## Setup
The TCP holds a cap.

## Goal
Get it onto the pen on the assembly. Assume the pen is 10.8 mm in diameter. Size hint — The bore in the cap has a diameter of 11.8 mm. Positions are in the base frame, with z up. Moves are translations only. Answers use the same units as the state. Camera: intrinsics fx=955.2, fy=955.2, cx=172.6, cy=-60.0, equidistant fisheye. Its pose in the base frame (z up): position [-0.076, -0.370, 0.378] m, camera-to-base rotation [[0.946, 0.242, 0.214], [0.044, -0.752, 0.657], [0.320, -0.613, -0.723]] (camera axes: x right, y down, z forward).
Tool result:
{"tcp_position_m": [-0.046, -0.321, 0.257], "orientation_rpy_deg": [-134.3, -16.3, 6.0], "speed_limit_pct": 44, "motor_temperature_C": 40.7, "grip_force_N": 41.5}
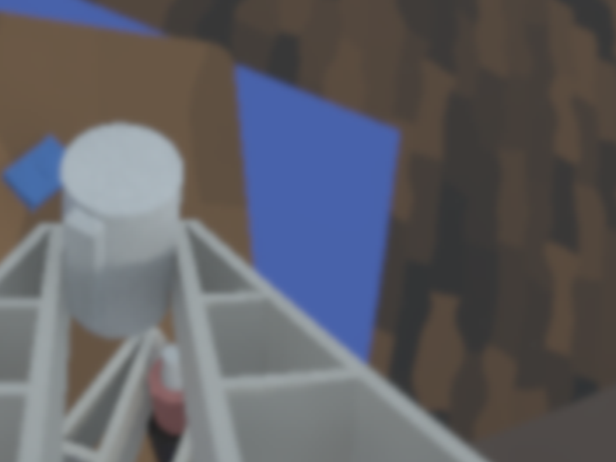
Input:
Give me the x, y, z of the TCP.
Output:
[-0.046, -0.321, 0.257]
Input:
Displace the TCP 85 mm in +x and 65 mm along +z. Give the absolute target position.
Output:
[0.039, -0.321, 0.322]
